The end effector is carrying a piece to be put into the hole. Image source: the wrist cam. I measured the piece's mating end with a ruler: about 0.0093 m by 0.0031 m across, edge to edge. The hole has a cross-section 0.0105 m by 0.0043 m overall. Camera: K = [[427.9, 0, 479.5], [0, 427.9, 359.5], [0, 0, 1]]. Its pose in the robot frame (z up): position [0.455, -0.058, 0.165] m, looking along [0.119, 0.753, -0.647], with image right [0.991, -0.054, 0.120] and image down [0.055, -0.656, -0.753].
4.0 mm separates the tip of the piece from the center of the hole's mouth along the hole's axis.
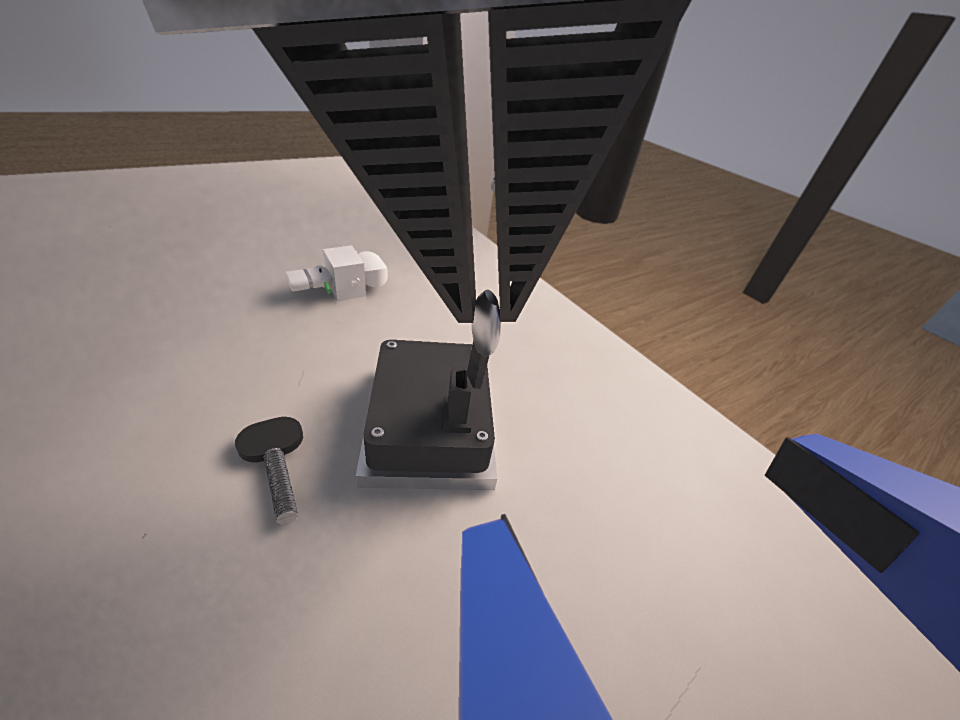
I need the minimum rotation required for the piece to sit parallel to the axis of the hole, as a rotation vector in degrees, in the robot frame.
[-8, -1, 0]

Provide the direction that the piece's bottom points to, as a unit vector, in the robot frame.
[-0.02, 0.14, -0.99]

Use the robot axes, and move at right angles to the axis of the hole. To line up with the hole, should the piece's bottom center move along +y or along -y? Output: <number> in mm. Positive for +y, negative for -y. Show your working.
Move right ≈ -4.9 mm, along [0.99, -0.13, 0.00]
Move to the far side ≈ 4.2 mm, along [0.13, 0.99, 0.00]
y: -4.9 × -0.13 + 4.2 × 0.99 = 4.8 mm
Answer: 4.8

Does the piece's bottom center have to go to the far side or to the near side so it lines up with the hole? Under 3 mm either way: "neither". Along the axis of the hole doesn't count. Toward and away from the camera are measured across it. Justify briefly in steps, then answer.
Bottom at [473, 380], hole at [460, 378]
Gap along the axis ≈ 4.0 mm
Pushed straight in, it lands at [472, 387]
Its miss has a component of 7.5 px to the near side
Scale that way ≈ 1.76 px/mm
Offset = 7.5 / 1.76 = 4.3 mm
Answer: far side

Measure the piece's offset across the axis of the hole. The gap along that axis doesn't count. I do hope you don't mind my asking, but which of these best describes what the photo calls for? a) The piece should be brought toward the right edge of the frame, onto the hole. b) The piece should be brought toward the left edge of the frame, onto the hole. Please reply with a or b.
b

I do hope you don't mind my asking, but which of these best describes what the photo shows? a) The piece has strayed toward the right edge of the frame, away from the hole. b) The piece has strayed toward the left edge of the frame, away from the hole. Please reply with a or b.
a

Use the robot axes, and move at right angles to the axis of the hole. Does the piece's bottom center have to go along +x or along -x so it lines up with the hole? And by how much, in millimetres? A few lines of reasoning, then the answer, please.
Move right ≈ -4.9 mm, along [0.99, -0.13, 0.00]
Move to the far side ≈ 4.2 mm, along [0.13, 0.99, 0.00]
x: -4.9 × 0.99 + 4.2 × 0.13 = -4.3 mm
Answer: -x, 4.3 mm

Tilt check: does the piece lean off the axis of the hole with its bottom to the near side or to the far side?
far side

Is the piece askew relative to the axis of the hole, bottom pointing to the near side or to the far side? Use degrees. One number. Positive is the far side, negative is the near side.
8

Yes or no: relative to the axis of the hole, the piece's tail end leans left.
no

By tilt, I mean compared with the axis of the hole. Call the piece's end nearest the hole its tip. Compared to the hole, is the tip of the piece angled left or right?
Left.

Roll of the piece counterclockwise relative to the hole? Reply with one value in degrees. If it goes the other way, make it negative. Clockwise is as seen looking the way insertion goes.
20
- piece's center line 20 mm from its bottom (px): [481, 345]
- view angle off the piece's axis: 39°
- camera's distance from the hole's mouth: 17.0 cm
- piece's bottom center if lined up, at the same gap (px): [461, 371]
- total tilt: 8°
